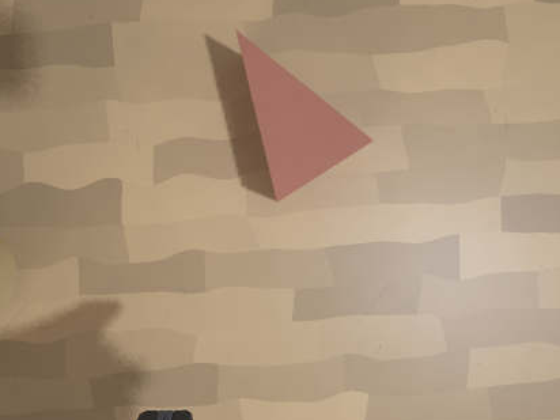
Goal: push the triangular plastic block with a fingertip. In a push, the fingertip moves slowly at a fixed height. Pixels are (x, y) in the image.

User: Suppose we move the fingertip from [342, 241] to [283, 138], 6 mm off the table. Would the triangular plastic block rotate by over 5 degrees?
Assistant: Yes.
